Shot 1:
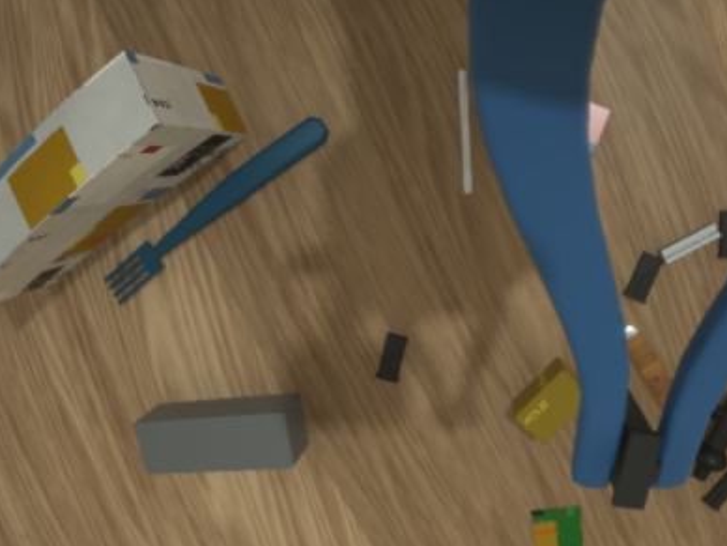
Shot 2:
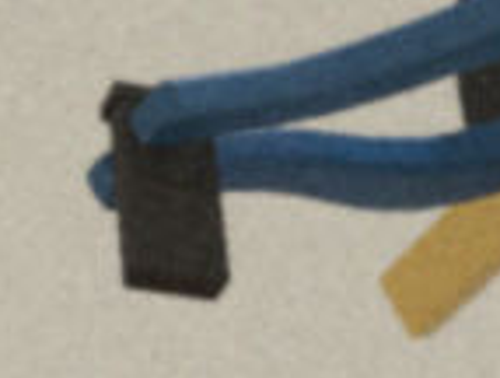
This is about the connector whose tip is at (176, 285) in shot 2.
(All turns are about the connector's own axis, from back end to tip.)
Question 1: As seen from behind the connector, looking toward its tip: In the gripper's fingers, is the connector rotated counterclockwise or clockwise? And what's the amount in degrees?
Clockwise, 7.2°

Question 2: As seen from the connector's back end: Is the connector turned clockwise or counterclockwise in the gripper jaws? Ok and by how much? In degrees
Clockwise, 7.2°

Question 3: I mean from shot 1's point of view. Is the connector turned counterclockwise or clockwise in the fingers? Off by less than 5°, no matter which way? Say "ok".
Clockwise

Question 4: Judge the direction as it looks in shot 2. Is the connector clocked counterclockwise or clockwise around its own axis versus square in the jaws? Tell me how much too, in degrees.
Counterclockwise, 7.2°
